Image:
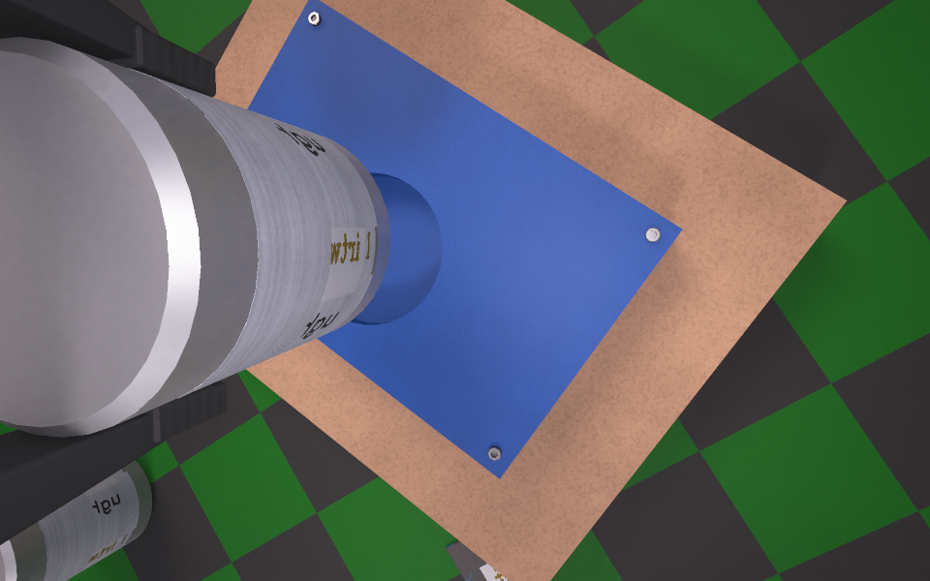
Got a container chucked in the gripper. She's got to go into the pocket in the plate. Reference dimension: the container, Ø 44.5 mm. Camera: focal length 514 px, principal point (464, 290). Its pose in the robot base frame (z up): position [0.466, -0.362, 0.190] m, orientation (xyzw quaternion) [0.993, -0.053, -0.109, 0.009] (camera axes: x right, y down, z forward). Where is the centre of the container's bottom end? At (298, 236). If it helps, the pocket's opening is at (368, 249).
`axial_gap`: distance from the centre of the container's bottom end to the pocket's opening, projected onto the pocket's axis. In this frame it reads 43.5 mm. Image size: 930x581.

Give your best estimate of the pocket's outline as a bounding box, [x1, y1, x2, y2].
[300, 173, 442, 324]

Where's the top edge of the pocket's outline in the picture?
(377, 173)

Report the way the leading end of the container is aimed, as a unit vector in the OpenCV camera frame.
[0.21, -0.12, 0.97]

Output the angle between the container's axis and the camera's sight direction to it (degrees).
30

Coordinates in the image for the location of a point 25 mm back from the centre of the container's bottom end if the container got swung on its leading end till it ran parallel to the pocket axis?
(221, 225)

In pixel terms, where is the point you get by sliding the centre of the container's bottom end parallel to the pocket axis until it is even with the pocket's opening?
(374, 246)

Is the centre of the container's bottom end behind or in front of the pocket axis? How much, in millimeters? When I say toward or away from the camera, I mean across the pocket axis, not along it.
2 mm in front

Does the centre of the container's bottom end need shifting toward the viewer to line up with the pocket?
no

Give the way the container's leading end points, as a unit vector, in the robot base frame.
[0.01, 0.09, -1.00]

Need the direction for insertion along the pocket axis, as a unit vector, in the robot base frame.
[0.00, 0.00, -1.00]

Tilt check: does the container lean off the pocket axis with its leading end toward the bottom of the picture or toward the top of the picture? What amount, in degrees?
5 degrees up

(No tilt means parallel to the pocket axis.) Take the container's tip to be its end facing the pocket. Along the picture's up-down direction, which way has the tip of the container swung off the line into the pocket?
Upward

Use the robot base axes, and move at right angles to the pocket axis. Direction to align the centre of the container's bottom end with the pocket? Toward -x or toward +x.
-x

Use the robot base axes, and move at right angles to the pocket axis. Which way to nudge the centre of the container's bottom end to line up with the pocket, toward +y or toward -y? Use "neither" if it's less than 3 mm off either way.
neither

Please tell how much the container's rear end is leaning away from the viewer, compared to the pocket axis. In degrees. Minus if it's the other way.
-1

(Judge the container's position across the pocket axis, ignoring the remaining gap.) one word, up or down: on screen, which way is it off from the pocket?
up

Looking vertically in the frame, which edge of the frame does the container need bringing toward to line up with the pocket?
The bottom edge
